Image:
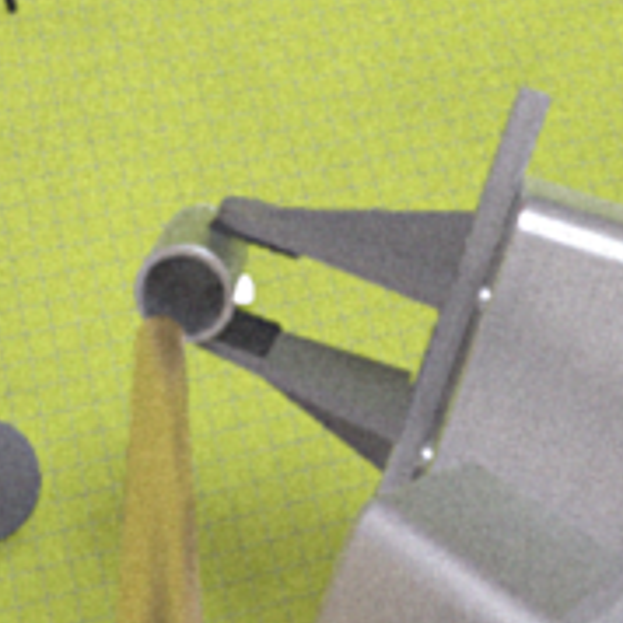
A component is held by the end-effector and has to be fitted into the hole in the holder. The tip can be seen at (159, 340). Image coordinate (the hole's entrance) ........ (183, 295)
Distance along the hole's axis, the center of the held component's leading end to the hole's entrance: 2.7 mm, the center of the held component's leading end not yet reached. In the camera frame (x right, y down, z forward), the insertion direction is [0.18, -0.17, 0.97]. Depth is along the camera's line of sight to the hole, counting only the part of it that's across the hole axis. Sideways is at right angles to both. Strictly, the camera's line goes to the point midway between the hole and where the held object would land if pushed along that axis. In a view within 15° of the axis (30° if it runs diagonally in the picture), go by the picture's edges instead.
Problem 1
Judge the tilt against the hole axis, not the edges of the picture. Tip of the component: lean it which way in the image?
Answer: Right

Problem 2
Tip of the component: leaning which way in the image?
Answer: Left

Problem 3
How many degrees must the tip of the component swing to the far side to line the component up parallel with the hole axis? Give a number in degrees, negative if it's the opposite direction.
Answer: -4

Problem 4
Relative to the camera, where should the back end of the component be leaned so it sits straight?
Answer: Away from the camera

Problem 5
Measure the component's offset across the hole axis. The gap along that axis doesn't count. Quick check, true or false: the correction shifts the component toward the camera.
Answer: True

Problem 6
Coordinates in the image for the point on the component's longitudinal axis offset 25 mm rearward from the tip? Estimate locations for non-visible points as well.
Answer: (159, 395)

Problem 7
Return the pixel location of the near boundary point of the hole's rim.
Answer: (199, 258)

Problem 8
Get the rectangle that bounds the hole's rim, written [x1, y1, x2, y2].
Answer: [141, 254, 225, 336]

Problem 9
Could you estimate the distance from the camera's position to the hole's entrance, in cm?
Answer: 20.5 cm

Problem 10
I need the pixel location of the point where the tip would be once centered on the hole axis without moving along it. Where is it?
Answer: (181, 300)
